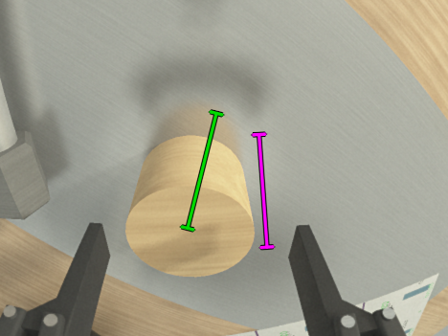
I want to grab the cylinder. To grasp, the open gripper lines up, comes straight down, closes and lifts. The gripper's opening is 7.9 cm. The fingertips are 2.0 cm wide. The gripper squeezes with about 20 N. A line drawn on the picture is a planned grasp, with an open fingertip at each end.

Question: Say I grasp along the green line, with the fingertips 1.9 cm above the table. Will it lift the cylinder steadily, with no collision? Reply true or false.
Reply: false
